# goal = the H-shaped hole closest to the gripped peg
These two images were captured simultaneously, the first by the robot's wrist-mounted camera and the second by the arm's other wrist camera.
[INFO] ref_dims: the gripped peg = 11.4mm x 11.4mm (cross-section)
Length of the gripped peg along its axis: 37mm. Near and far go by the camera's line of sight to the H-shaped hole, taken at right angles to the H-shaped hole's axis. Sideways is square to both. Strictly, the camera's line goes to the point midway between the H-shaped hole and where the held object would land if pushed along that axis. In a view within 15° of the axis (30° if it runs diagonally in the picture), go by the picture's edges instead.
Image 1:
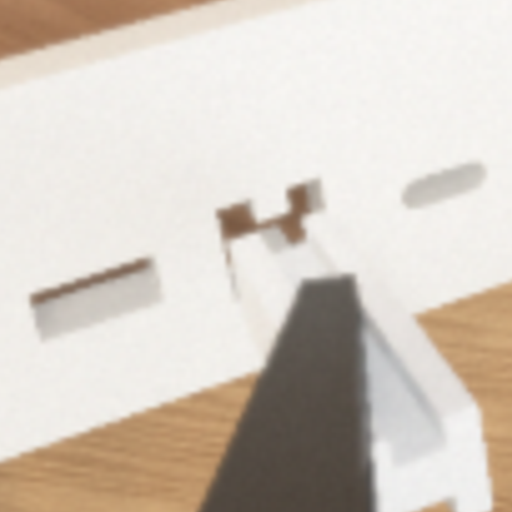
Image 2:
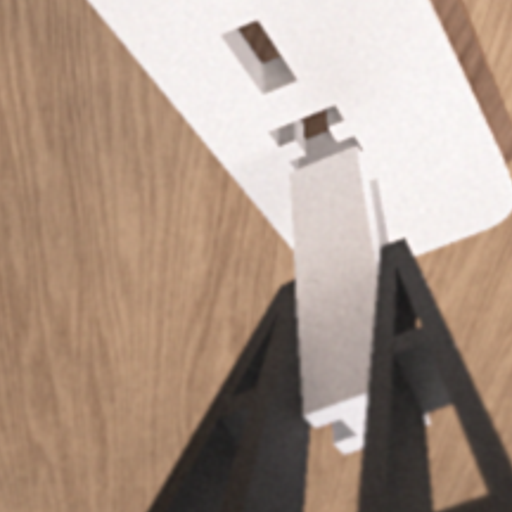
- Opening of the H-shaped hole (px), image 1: [277, 239]
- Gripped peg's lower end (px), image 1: [289, 270]
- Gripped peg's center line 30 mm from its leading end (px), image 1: [393, 434]
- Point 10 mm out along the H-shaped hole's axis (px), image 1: [305, 282]
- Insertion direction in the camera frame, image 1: [-0.38, -0.31, 0.87]
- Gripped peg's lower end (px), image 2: [338, 181]
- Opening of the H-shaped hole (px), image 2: [316, 141]
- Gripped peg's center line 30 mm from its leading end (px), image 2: [361, 363]
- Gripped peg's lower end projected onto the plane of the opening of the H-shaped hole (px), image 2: [331, 126]
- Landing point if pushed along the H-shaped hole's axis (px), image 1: [255, 218]
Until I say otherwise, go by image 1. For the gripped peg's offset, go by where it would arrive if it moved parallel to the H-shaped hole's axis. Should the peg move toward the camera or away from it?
away
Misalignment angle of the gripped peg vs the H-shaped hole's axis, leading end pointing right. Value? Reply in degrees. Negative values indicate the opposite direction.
0
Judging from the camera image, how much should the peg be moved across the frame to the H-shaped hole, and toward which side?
0.8 mm toward the right
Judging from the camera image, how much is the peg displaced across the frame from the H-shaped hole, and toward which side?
0.8 mm toward the left
